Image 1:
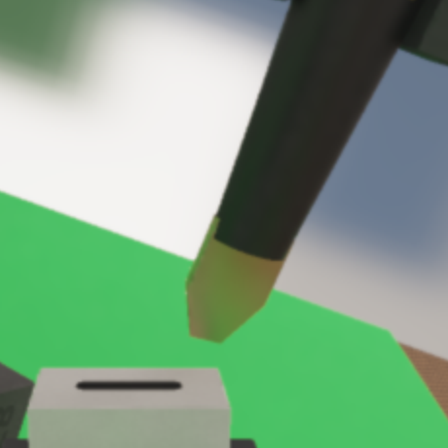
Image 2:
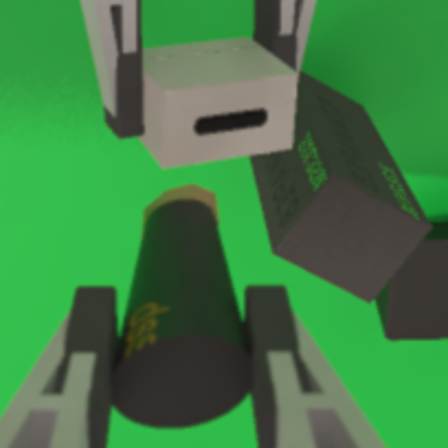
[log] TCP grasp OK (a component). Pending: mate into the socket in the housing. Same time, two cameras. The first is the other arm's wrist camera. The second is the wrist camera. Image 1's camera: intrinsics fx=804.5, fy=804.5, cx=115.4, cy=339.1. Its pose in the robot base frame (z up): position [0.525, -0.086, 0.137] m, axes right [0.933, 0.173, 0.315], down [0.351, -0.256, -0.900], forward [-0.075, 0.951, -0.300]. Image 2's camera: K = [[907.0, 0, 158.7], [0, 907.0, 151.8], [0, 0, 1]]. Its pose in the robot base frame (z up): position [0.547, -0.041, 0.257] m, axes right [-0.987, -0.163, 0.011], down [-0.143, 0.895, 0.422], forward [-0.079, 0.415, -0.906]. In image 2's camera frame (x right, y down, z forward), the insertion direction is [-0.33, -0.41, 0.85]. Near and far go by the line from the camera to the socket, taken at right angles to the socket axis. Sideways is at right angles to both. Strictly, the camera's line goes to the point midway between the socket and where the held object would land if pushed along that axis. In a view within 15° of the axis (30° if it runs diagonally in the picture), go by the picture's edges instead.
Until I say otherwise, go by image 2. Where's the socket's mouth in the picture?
x=231, y=121
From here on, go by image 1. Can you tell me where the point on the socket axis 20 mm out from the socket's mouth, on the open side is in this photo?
x=128, y=249
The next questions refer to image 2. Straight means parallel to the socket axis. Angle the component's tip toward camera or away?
toward
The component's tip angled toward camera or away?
away
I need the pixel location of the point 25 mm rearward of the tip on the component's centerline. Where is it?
x=180, y=244
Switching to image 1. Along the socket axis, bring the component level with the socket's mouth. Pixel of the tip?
x=204, y=361
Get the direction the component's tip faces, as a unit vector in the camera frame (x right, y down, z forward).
[-0.34, 0.85, 0.39]
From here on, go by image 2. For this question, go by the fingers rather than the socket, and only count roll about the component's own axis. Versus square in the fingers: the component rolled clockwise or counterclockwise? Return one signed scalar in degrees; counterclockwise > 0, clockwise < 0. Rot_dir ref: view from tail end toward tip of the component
14.5
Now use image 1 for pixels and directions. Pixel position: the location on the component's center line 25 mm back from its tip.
x=271, y=190
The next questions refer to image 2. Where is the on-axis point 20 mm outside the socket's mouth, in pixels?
x=277, y=166
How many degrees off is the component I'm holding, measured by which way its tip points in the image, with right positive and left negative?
11.4°
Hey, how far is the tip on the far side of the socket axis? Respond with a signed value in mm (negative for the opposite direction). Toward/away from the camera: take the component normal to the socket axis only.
1.0
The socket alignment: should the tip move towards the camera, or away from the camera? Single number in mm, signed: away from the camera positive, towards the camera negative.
-1.0
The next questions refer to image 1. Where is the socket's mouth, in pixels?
x=128, y=385
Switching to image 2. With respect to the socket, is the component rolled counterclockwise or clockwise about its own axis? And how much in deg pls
14.5 deg counterclockwise
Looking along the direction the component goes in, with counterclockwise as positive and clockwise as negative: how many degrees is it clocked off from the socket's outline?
14.5°
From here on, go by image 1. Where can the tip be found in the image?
x=205, y=339
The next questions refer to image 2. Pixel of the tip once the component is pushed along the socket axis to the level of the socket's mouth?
x=172, y=180
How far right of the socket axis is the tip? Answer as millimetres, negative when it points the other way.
-15.9
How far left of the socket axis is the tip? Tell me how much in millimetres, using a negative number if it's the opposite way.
15.9
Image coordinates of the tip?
x=179, y=188
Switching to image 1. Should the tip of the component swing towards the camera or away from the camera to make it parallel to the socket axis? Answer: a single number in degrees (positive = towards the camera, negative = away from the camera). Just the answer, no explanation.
6.2
